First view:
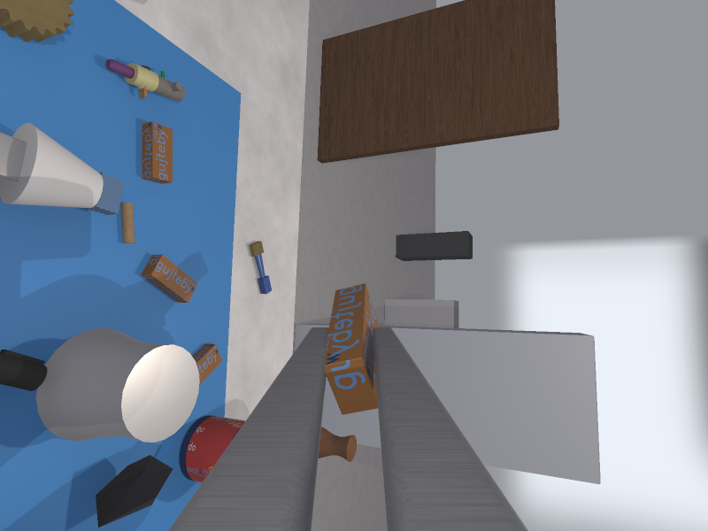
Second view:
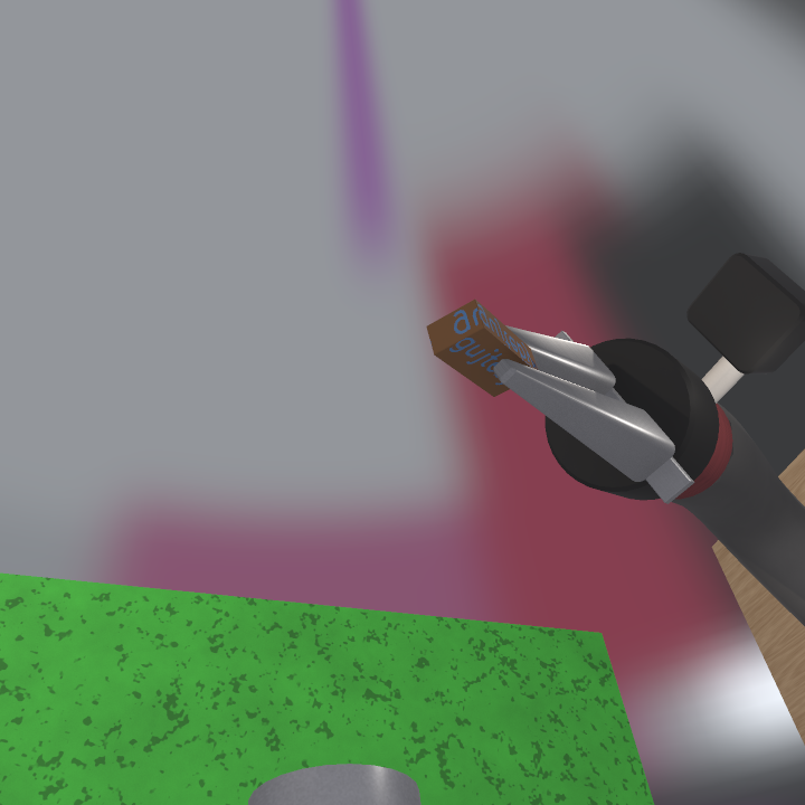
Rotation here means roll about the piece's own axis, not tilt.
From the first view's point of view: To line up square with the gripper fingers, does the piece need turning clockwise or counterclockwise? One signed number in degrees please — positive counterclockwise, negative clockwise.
-16

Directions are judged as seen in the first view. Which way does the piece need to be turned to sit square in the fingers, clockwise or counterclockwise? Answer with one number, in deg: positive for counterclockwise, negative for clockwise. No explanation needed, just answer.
-16

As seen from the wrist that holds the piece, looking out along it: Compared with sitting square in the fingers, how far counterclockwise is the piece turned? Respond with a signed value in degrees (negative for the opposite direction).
+16

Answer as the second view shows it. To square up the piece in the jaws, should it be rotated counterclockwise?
Yes
